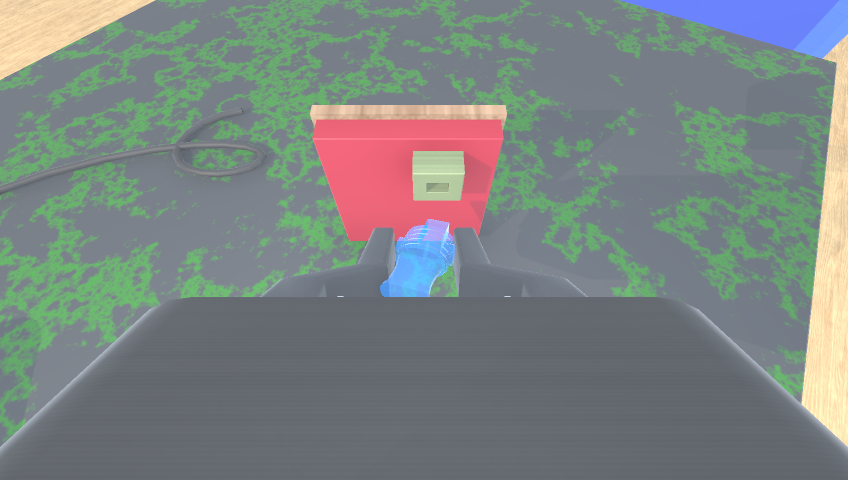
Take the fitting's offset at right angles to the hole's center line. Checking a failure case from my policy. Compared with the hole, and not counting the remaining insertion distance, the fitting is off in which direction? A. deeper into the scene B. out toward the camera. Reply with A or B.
A

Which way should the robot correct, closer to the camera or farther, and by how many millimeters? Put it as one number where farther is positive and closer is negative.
-4.8 mm

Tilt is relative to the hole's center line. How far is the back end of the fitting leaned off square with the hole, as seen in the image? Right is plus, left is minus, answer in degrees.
-14°

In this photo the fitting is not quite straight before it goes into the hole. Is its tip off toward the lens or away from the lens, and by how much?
Away from the lens, 29°

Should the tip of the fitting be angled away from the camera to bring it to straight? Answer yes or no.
no

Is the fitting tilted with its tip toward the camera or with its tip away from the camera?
It's tilted 29° with its tip away from the camera.
